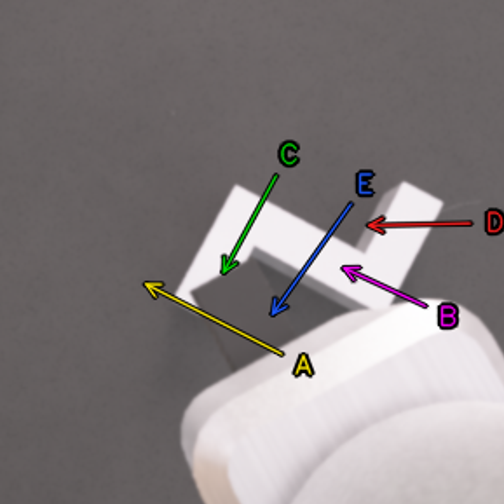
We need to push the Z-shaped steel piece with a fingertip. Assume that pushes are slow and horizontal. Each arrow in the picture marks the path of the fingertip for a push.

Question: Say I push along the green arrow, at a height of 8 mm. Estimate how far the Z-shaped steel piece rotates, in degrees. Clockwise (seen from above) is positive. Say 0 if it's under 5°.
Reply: -40
